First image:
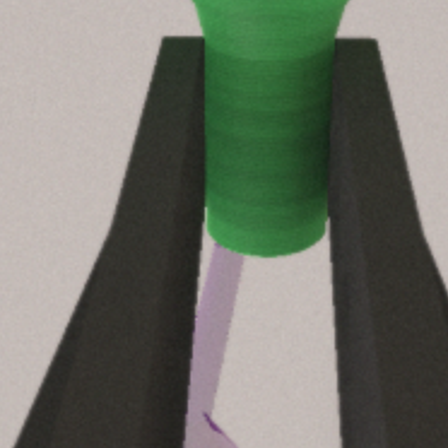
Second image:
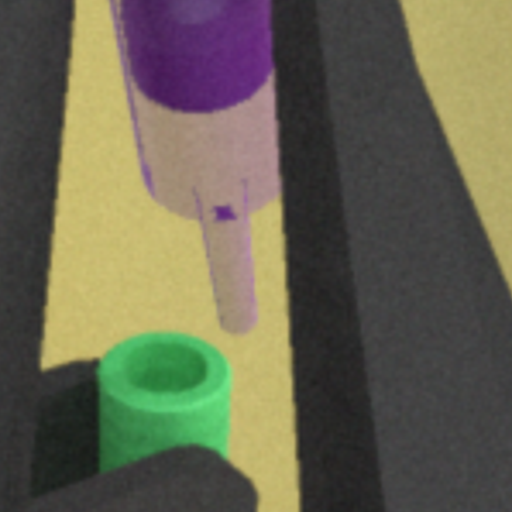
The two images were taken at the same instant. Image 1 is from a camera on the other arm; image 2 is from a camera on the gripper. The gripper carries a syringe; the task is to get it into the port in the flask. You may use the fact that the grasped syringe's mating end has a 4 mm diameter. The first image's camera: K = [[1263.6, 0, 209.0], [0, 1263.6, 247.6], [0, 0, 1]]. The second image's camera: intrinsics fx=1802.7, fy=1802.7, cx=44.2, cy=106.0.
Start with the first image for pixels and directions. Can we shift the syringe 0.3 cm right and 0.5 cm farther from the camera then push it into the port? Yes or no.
No. That move goes the wrong way. Tilt the syringe's rear end 12° right and 18° farther from the camera, pivoting on its tip. Shift the syringe 0.3 cm right and 0.5 cm closer to the camera. Then slide it straight in.
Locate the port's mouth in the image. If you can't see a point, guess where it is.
(266, 228)
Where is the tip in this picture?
(230, 246)
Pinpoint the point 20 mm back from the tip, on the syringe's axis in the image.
(188, 428)
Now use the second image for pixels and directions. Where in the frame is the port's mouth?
(165, 367)
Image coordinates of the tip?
(238, 319)
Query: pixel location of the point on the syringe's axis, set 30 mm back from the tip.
(206, 89)
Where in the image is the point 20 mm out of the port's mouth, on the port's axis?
(168, 168)
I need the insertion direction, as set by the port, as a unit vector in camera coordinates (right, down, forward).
[0.02, 0.88, 0.48]
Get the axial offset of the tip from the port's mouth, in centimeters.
0.5 cm
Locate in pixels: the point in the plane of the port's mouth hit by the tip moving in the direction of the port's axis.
(236, 367)
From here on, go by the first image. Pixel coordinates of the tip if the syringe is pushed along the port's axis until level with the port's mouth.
(230, 202)
